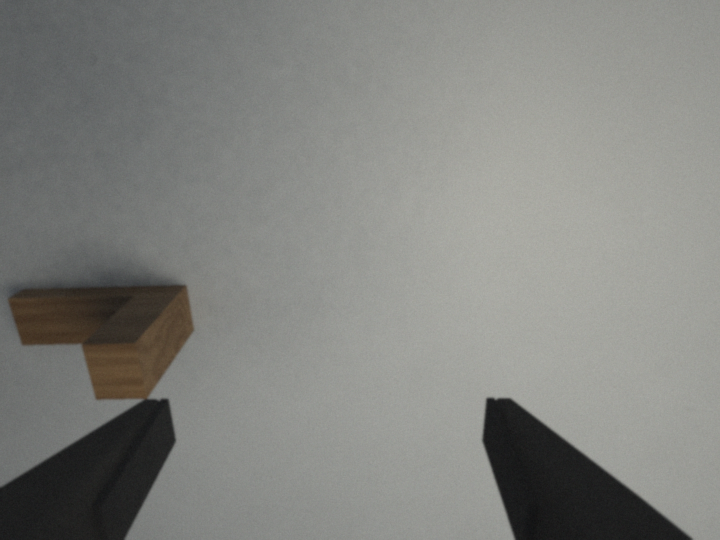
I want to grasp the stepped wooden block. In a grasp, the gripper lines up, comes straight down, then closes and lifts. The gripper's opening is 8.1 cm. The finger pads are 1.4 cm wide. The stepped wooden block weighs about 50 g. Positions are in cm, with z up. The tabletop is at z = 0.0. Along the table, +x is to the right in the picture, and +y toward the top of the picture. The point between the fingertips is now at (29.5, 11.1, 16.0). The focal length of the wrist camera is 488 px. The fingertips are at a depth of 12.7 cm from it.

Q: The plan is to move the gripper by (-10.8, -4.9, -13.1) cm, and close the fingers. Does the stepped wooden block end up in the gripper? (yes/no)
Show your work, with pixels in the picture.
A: Open fingertips: (77, 337) and (224, 337)
Their height above the table: 2.9 cm
Way in: clear.
The fingers overlap it by 4.1 cm from their tips.
Width at the pads: 2.4 cm
Once gripped, the pads press on it head-on.
Weight: about 50 g
Center of mass: (121, 328), 1.8 cm horizontally from the middle of where it's gripped
The pads can hold that.
Answer: yes
